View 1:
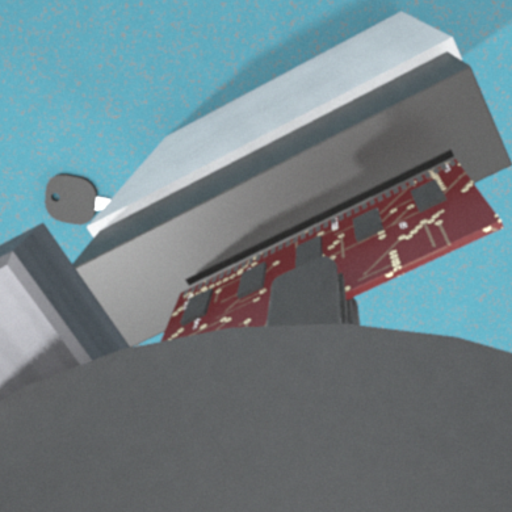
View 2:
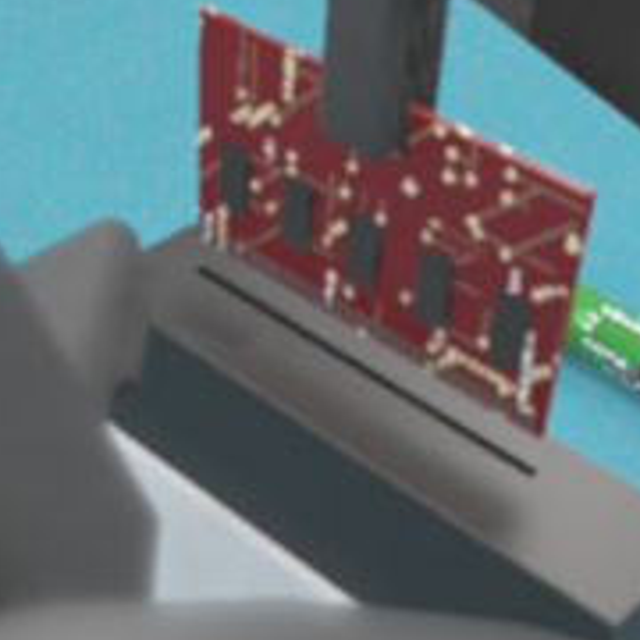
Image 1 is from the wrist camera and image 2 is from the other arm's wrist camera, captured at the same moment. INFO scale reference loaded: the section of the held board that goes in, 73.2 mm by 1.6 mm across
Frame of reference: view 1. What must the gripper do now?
It's lined up and straight, so guide it straight in.
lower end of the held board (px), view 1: (314, 230)
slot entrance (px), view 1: (315, 220)
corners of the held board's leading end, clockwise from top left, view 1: (185, 289), (449, 161), (452, 167), (189, 295)
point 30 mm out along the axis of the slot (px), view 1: (315, 267)
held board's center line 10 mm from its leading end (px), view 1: (314, 245)
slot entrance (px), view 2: (353, 363)
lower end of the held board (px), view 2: (357, 328)
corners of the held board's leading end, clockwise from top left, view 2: (203, 239), (210, 236), (537, 430), (530, 435)
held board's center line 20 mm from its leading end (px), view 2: (367, 223)
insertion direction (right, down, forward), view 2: [-0.02, 0.74, 0.67]
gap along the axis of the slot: 0.7 cm
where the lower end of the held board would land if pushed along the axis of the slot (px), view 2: (354, 363)
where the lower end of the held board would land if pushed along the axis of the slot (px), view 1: (314, 220)
